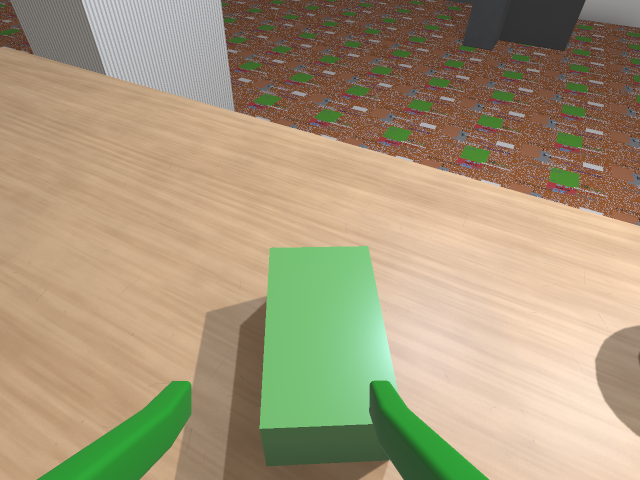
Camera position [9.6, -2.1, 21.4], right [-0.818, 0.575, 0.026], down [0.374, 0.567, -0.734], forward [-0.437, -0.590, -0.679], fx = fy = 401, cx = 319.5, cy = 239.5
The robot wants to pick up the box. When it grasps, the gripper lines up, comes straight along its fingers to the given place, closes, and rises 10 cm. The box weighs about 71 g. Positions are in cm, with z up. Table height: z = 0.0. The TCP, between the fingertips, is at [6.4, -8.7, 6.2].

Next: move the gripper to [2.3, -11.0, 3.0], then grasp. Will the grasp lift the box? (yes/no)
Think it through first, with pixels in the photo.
Open fingertips: [260, 349] and [393, 349]
Their height above the table: 3.0 cm
Way in: clear.
The fingers overlap it by 3.0 cm from their tips.
Width at the pads: 6.0 cm
Once gripped, the pads press on it head-on.
Weight: about 71 g
Center of mass: [323, 343]
The pads can hold that.
Answer: yes

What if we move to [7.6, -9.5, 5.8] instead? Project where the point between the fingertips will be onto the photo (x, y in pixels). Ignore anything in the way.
[244, 404]

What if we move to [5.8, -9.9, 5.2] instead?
[279, 379]
